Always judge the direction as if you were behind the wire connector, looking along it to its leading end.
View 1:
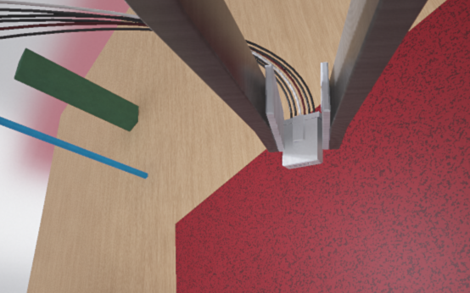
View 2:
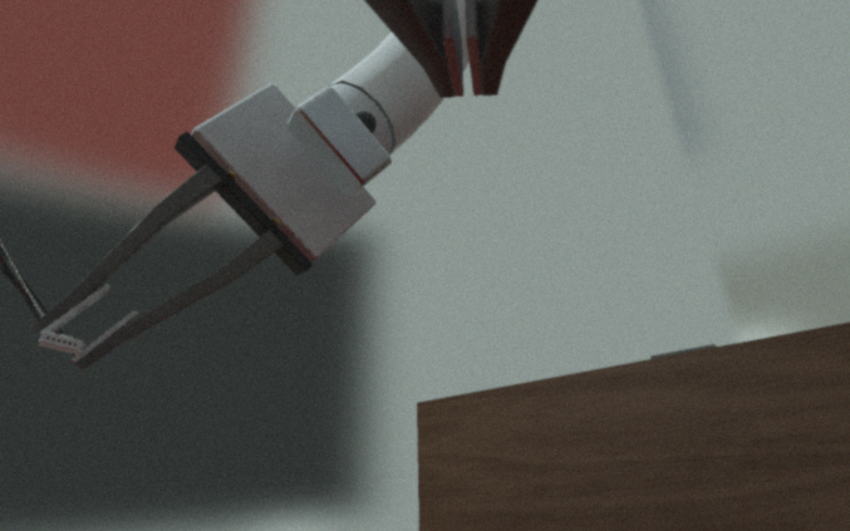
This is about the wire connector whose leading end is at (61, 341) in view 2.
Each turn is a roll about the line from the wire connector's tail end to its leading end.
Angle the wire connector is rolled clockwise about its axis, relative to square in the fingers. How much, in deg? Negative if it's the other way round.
26
